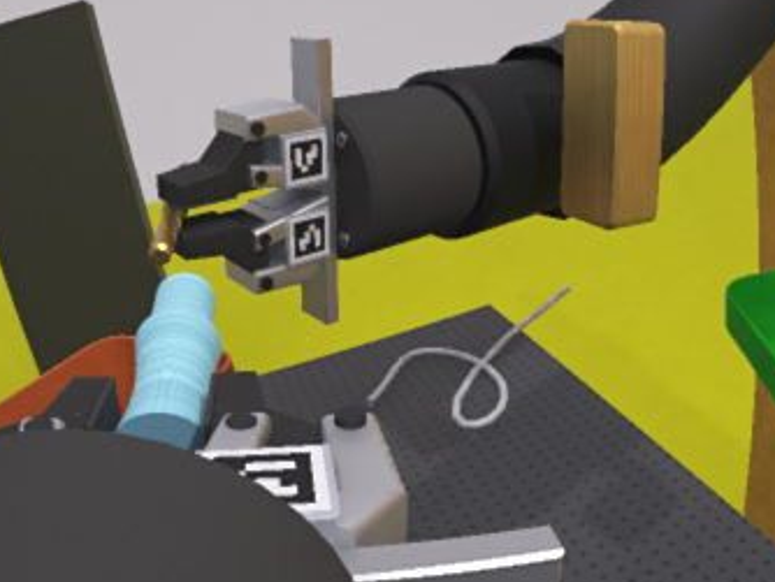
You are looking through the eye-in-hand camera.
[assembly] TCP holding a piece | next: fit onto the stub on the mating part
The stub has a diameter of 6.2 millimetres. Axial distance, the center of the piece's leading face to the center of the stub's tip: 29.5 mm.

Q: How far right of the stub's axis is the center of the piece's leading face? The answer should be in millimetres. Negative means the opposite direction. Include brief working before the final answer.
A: Leading end at (185, 299), stub at (159, 255)
Gap along the axis ≈ 29.5 mm
Pushed straight on, it lands at (195, 252)
Its miss has a component of 34.0 px right
Scale that way ≈ 3.77 px/mm
Offset = 34.0 / 3.77 = 9.0 mm
Answer: 9.0

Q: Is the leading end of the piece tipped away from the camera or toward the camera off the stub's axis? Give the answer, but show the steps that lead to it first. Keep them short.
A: Leading end at (185, 299)
50 mm back along its center line: (166, 430)
If it were straight, that would be at (160, 419)
The difference has a component of 8.9 px away from the camera
At about 4.75 px/mm, that's 8.9 / 4.75 = 1.9 mm
Its tail end leans asin(1.9 / 50) = 2° that way, so its leading end points toward the camera
Answer: Toward

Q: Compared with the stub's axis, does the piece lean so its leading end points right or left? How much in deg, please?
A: Left, 2°

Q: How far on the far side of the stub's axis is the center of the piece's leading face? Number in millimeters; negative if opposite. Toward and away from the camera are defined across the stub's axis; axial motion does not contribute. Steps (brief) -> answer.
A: Leading end at (185, 299), stub at (159, 255)
Gap along the axis ≈ 29.5 mm
Pushed straight on, it lands at (195, 252)
Its miss has a component of 12.7 px toward the camera
Scale that way ≈ 3.5 px/mm
Offset = 12.7 / 3.5 = 3.6 mm
Answer: -3.6
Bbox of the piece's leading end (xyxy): [156, 272, 215, 324]
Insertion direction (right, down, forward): [-0.06, -0.32, 0.95]
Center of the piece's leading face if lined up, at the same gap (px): (144, 302)
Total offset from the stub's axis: 9.7 mm
